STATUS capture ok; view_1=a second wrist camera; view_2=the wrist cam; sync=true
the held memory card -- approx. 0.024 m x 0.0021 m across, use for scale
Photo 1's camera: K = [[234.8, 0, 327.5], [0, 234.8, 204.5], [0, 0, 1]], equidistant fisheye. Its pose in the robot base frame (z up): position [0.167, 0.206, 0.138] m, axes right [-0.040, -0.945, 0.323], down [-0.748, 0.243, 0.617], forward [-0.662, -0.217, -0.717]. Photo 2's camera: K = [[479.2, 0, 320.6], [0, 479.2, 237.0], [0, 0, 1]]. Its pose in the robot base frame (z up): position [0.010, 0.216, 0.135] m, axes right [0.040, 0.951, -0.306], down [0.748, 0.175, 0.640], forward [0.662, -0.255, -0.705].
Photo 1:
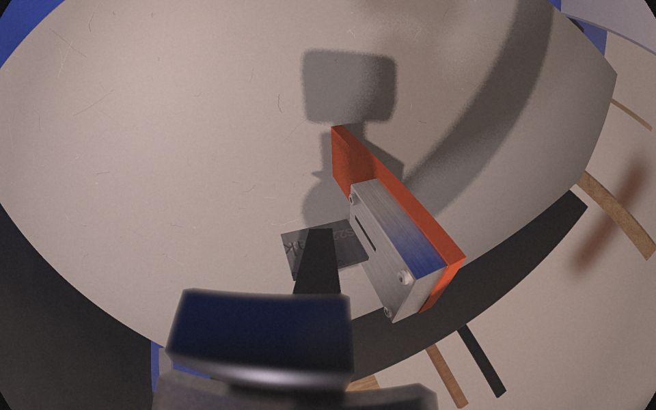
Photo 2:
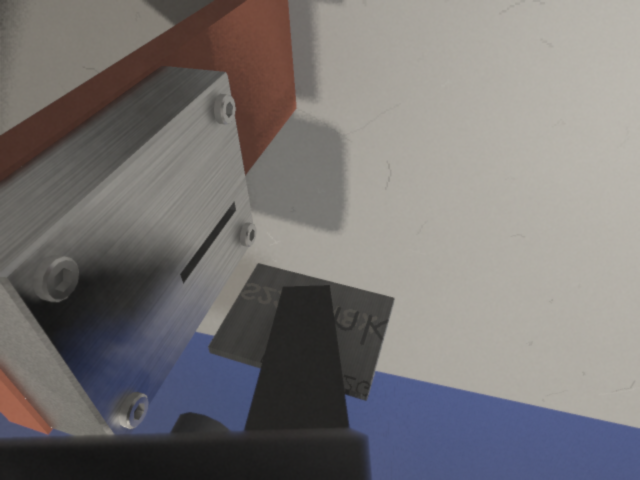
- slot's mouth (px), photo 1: (364, 232)
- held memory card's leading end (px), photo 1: (357, 238)
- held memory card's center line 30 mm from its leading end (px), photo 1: (290, 255)
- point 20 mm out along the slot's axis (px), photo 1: (327, 243)
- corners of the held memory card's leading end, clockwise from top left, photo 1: (347, 218), (369, 257), (368, 260), (346, 221)
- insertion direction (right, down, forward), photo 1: [0.95, -0.24, 0.22]
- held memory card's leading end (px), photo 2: (235, 304)
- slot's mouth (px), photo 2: (210, 239)
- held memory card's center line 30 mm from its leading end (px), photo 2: (372, 342)
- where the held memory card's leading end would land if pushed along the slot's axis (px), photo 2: (199, 296)
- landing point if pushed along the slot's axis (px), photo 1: (374, 232)
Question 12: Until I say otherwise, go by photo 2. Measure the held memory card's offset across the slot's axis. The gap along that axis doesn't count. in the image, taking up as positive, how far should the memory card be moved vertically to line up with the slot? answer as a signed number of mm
+13 mm
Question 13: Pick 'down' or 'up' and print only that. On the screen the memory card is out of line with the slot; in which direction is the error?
down
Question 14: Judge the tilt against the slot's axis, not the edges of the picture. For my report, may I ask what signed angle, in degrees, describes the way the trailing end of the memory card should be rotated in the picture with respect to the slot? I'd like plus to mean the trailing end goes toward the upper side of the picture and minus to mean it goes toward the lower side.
+2°
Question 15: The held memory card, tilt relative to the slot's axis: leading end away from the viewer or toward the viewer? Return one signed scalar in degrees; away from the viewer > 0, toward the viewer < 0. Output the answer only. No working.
-2
